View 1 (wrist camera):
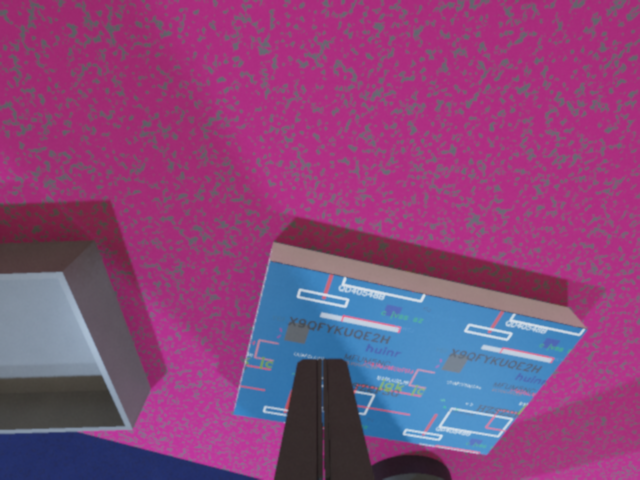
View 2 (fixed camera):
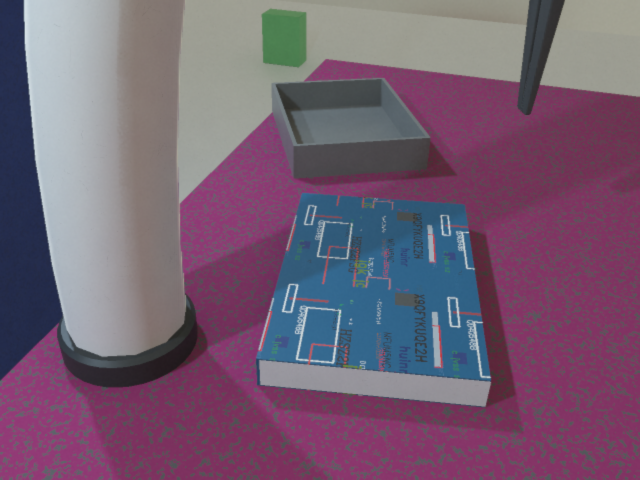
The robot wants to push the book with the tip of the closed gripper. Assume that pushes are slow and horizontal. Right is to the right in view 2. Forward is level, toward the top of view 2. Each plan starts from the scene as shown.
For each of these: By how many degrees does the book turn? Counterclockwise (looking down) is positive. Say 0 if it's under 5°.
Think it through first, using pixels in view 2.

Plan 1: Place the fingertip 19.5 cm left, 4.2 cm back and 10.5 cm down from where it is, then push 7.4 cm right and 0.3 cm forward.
Center of mass: (377, 280)
Path: (263, 253) to (358, 253)
Looking along the push, its line passes 3.2 cm left of the center of mass.
Pushing on the left turns it clockwise.
Answer: -15

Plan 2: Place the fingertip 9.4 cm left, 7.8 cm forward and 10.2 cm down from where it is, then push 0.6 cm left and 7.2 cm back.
Center of mass: (377, 280)
Path: (381, 180) to (380, 220)
Looking along the push, its line passes 0.1 cm left of the center of mass.
That leaves almost no lever to turn it.
Answer: 0
